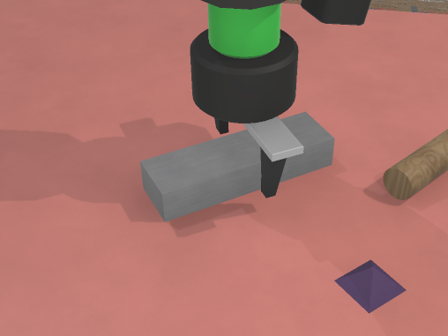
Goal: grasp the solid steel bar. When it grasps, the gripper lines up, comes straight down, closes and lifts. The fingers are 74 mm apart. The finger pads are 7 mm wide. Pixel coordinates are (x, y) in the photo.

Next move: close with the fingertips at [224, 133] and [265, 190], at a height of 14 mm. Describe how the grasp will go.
It's held firmly, and lifts cleanly.
